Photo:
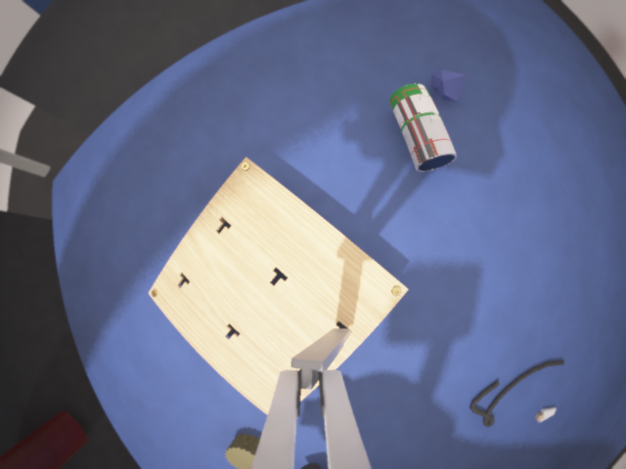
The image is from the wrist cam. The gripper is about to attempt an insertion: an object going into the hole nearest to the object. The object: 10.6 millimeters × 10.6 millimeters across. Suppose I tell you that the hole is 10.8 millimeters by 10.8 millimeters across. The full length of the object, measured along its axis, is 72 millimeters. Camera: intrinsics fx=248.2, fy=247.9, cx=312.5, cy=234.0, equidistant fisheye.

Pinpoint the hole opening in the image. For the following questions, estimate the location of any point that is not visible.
(339, 332)
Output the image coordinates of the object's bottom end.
(341, 337)
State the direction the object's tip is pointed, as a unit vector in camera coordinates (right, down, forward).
[0.27, 0.22, 0.94]
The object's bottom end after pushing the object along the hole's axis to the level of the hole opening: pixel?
(342, 334)
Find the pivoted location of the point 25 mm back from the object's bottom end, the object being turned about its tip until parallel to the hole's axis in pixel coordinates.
(341, 351)
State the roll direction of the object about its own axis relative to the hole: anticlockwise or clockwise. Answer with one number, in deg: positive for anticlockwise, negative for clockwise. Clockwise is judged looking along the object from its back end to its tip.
+40
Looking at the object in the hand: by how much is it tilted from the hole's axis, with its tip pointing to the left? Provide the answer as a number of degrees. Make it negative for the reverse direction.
-9
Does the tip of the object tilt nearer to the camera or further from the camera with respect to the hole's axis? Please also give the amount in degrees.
Further, 7°
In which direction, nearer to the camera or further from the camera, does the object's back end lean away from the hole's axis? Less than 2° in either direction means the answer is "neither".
Nearer
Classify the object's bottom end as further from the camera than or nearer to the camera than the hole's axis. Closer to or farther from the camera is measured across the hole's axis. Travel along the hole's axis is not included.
Further
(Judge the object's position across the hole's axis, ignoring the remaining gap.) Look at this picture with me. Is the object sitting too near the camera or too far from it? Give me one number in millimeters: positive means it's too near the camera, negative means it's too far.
-1.2 mm
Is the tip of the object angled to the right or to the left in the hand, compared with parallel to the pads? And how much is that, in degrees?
Right, 16°
